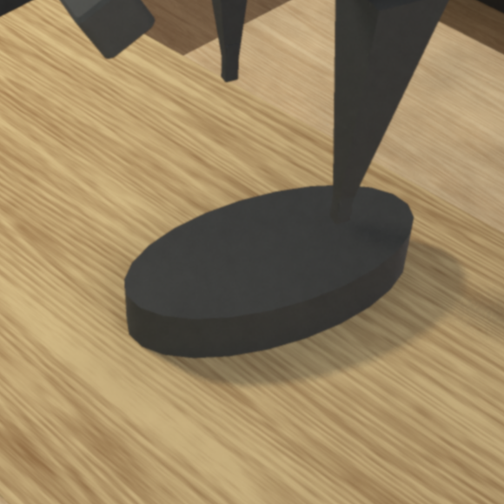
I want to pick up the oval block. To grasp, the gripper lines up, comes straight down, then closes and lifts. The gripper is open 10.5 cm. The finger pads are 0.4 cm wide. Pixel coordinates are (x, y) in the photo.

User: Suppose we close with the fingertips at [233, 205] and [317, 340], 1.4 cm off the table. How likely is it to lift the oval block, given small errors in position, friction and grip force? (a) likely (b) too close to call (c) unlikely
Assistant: a
